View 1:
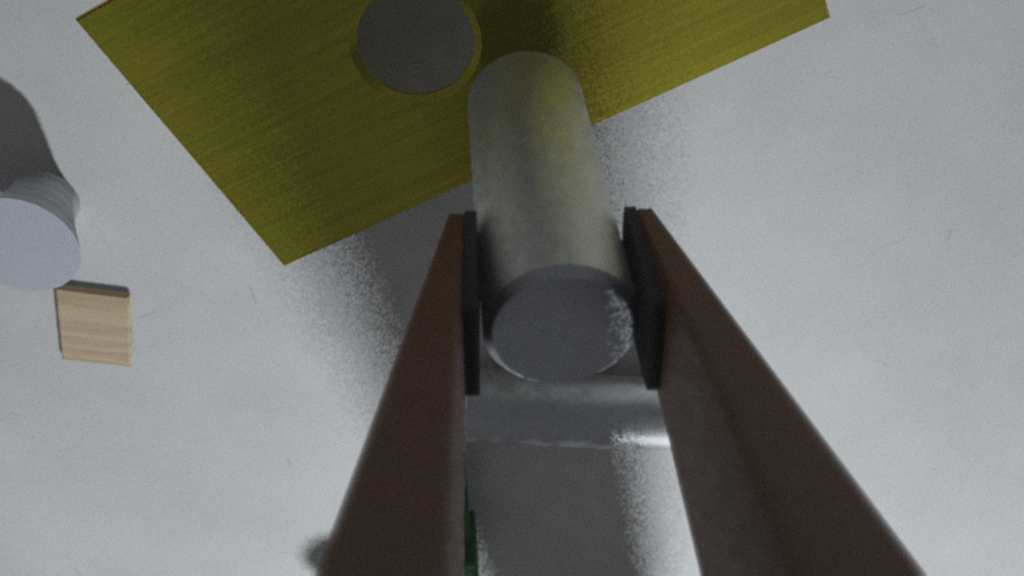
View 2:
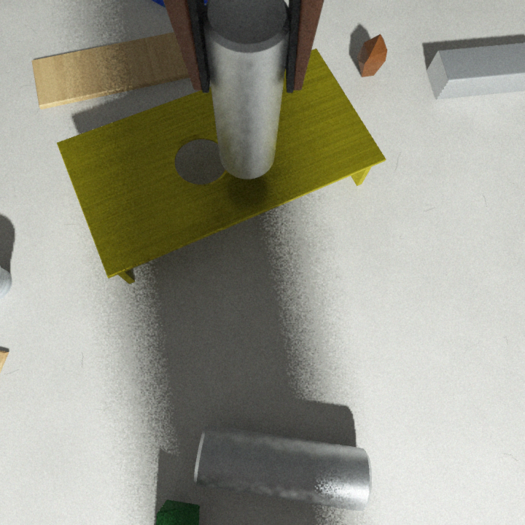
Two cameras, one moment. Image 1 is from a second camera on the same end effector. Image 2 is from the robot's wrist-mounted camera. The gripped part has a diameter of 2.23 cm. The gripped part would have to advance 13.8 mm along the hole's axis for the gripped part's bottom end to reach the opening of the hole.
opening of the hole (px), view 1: (415, 44)
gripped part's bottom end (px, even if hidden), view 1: (525, 101)
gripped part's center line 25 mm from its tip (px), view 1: (536, 172)
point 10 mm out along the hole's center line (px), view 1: (414, 66)
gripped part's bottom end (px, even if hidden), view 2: (247, 156)
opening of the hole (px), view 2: (200, 159)
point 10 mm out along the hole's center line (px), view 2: (197, 146)
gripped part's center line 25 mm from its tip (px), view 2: (247, 117)
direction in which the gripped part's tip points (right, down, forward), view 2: [-0.04, 0.28, 0.96]
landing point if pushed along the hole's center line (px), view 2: (247, 173)
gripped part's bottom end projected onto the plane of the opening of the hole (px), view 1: (520, 69)
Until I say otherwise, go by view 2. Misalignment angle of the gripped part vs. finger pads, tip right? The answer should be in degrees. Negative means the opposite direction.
-2
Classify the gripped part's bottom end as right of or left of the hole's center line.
right
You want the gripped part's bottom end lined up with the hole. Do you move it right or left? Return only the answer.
left
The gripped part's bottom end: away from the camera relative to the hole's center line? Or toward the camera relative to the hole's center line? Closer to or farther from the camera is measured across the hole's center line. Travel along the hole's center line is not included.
toward
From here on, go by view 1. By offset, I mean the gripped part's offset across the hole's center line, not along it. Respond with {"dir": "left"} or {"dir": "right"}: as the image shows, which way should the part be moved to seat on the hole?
{"dir": "left"}
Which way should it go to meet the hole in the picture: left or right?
Left
